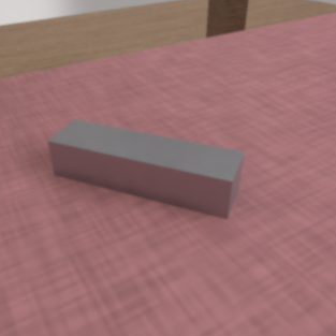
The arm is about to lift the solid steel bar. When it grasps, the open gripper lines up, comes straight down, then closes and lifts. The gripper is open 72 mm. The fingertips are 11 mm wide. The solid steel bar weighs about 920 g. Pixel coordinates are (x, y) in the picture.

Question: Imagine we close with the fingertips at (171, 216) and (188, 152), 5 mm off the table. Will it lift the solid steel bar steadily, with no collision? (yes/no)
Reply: no
